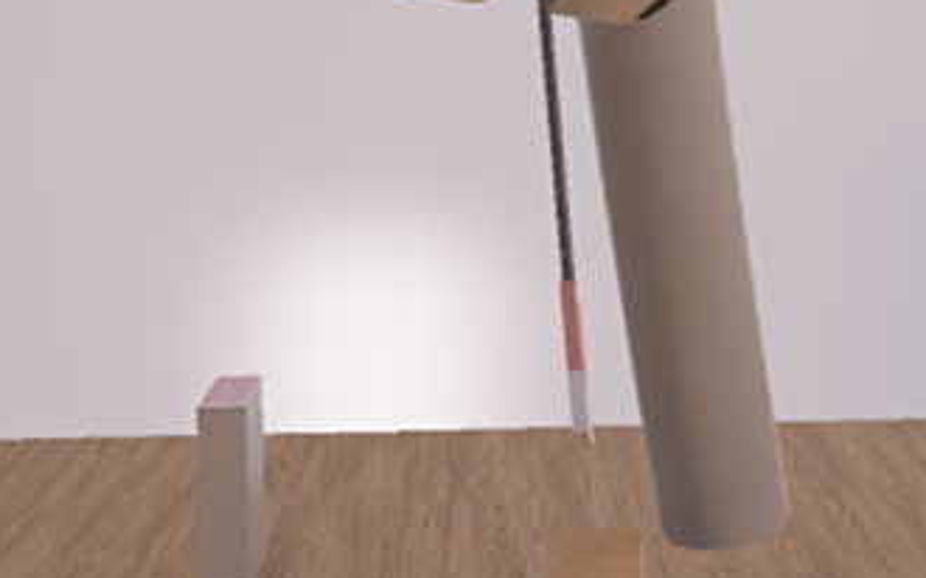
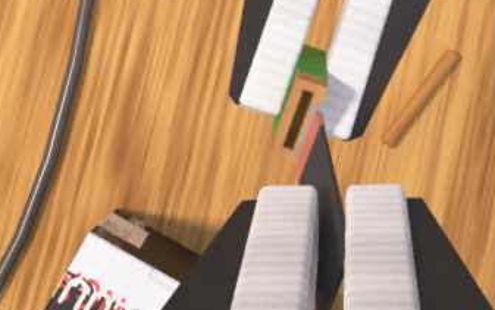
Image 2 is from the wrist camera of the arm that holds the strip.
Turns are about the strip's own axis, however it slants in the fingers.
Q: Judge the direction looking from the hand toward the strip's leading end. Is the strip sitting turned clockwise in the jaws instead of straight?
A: yes

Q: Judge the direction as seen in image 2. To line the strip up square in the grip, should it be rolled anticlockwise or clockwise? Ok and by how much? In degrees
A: 21.8 deg anticlockwise

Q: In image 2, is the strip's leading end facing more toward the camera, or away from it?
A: away
